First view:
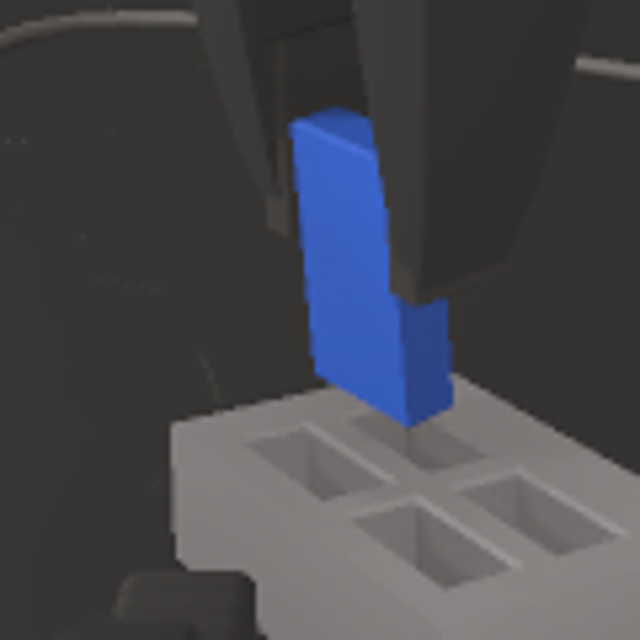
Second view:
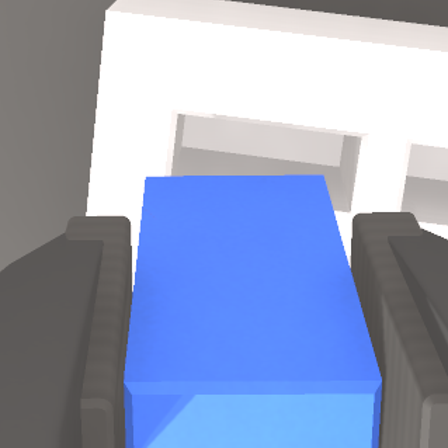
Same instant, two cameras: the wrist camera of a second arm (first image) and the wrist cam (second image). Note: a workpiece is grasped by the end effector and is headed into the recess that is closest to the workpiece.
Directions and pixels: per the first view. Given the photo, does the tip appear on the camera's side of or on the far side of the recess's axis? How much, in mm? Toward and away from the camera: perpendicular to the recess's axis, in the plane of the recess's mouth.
far side, 1.1 mm
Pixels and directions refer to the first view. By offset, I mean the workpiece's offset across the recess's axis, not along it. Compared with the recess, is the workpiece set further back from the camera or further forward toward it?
Further back
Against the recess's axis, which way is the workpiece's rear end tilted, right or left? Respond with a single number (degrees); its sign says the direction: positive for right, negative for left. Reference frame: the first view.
-4
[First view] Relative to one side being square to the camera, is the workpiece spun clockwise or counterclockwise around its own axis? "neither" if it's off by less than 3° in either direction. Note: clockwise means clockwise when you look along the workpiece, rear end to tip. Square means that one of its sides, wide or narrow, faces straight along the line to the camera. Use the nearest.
counterclockwise
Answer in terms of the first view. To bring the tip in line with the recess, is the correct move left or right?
right
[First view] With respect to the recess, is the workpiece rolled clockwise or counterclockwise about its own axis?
counterclockwise
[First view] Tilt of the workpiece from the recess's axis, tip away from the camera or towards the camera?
away
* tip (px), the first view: (383, 393)
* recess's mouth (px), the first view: (416, 434)
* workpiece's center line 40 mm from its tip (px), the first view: (363, 152)
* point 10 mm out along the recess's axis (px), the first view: (416, 372)
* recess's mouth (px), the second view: (264, 165)
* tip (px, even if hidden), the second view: (234, 203)
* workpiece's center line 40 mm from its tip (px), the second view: (250, 403)
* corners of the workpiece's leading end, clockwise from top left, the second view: (151, 178), (316, 177), (314, 226), (153, 227)
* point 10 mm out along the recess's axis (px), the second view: (264, 189)
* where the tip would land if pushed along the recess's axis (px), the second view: (235, 187)
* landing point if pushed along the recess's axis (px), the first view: (383, 431)
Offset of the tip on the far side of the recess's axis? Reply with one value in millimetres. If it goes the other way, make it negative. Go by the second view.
3.5
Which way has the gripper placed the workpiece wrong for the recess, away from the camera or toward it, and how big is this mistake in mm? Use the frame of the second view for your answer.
Away from the camera, 3.5 mm.
